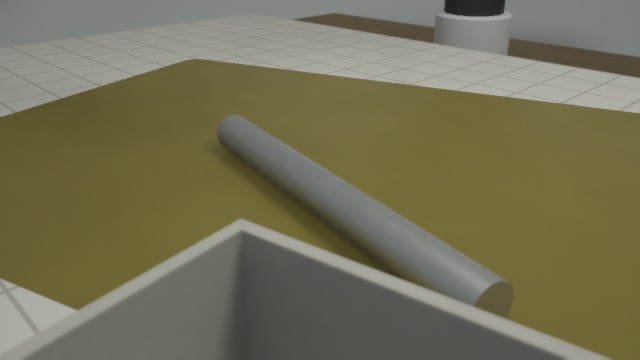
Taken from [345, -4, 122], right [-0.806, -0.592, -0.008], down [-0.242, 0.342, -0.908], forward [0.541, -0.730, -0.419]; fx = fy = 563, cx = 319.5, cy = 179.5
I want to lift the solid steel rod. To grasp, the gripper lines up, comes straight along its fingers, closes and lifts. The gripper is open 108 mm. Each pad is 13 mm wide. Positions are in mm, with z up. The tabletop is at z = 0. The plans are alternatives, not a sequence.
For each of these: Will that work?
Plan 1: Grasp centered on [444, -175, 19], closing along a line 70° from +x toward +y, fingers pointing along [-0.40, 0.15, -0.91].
No
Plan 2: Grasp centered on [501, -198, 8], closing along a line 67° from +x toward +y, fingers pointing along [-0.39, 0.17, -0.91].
Yes
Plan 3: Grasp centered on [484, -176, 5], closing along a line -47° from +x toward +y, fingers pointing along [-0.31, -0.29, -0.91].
No
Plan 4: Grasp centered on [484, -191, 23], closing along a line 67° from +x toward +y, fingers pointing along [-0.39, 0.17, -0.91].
No
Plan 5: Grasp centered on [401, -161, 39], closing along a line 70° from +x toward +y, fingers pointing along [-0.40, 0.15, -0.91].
No
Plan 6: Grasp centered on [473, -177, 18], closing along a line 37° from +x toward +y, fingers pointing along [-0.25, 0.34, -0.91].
No
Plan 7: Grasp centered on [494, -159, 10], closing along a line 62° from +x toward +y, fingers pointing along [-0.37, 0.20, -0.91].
Yes
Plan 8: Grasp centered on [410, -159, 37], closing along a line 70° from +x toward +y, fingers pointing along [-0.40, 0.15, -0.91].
No
